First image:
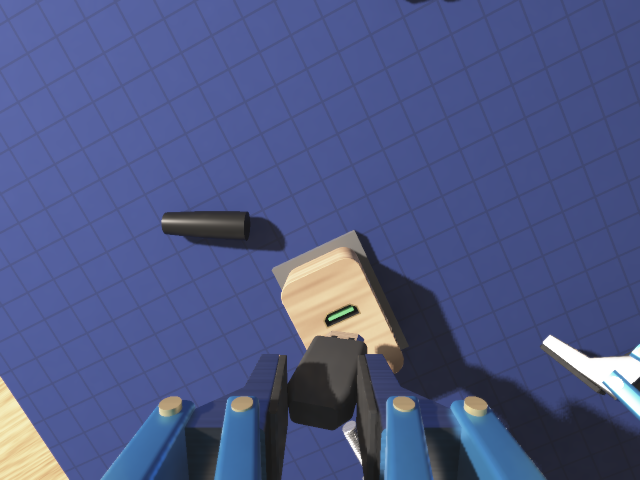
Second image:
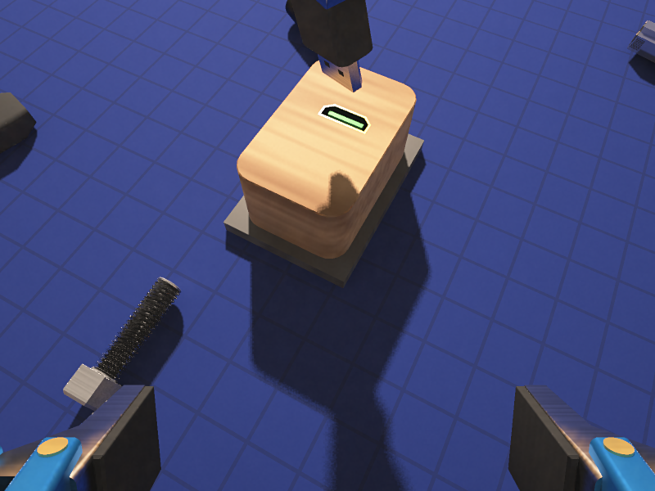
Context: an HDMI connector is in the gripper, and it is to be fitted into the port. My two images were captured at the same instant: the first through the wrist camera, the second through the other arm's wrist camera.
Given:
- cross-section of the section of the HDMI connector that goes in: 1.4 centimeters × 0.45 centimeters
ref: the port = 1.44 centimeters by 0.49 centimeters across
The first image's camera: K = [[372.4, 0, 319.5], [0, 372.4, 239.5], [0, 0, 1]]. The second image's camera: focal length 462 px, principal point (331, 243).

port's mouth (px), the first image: (340, 314)
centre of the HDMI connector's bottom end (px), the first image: (345, 337)
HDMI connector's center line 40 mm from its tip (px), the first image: (314, 413)
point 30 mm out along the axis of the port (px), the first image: (343, 347)
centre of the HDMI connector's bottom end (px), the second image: (344, 78)
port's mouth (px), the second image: (345, 117)
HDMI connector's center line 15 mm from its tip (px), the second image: (331, 23)
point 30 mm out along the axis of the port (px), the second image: (351, 26)
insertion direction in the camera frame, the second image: [-0.02, 0.47, 0.88]
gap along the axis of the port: 16.5 mm
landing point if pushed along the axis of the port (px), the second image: (341, 123)
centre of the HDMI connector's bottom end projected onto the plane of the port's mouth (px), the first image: (343, 320)

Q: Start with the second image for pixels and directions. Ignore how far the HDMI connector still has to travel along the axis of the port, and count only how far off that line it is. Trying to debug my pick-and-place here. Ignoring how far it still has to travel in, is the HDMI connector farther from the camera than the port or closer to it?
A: Closer

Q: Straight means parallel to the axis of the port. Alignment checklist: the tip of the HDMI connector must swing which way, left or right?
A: left

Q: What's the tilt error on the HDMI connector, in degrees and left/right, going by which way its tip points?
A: 14° right

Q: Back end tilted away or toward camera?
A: away

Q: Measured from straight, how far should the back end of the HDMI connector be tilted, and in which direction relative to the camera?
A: 7°, toward the camera

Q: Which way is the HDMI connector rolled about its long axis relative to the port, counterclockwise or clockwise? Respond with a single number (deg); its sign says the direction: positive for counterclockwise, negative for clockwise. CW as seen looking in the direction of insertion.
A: -26

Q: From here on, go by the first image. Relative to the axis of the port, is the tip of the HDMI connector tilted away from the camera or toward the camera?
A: toward

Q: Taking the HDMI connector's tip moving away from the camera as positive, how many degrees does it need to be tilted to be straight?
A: 5°
